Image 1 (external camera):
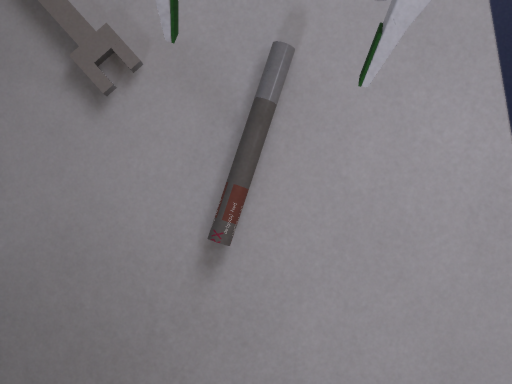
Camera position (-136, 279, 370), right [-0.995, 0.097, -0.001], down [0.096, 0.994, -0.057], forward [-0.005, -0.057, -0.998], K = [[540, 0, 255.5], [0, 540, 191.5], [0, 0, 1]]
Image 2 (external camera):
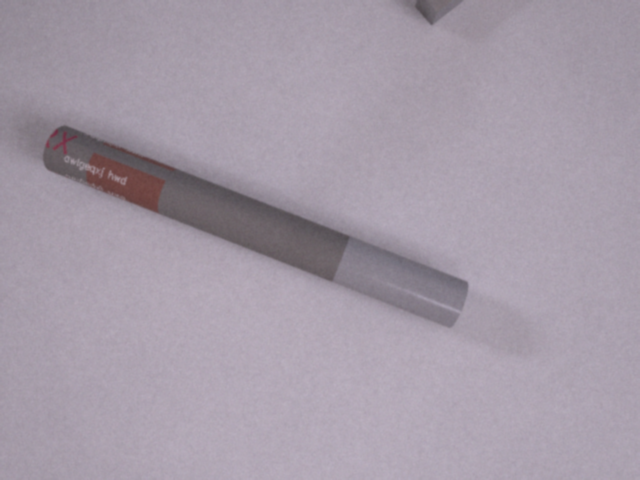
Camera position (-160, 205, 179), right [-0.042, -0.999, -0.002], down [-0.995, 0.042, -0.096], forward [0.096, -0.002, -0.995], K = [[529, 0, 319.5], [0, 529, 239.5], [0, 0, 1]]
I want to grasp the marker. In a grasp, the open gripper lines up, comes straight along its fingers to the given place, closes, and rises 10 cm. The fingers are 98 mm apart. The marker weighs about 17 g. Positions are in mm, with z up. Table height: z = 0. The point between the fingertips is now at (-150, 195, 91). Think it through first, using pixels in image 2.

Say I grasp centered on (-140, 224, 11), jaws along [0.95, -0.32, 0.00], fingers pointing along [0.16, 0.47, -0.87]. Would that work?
Open fingertips: (213, 378) and (303, 86)
Their height above the table: 11 mm
Way in: clear.
The fingers overlap it by 8 mm from their tips.
Width at the pads: 15 mm
Once gripped, the pads press on it about 10° from head-on.
Weight: about 17 g
Center of mass: (256, 225)
The pads can hold that.
Answer: Yes.
